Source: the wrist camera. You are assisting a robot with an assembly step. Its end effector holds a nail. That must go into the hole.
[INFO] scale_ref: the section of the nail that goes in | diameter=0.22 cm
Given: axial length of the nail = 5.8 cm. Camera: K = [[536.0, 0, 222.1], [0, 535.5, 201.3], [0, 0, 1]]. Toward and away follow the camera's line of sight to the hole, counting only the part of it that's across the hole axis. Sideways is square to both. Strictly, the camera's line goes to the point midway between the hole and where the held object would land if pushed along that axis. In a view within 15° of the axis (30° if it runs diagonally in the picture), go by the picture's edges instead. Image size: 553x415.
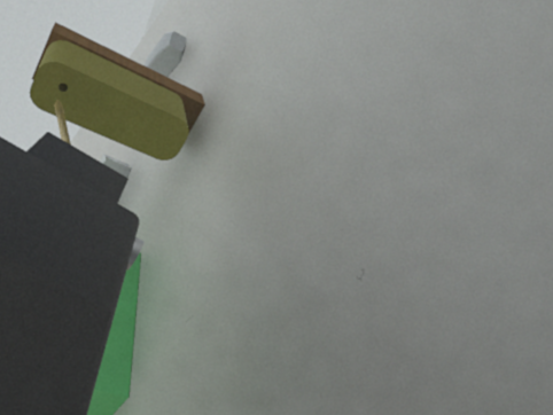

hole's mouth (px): (63, 87)
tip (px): (57, 99)
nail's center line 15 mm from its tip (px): (62, 126)
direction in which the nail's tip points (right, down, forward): [-0.32, -0.61, 0.73]
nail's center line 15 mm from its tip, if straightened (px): (50, 121)
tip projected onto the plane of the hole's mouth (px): (58, 97)

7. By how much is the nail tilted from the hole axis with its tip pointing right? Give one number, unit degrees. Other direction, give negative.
-12.4

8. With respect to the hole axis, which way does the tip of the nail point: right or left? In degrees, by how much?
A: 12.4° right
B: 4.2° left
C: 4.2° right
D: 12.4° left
D

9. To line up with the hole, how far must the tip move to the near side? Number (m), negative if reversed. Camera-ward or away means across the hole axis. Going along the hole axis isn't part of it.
0.003

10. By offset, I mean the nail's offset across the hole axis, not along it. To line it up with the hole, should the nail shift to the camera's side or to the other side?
the camera's side

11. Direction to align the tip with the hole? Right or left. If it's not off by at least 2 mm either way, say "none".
none

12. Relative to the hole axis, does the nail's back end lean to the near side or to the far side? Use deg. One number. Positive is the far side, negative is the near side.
2.1
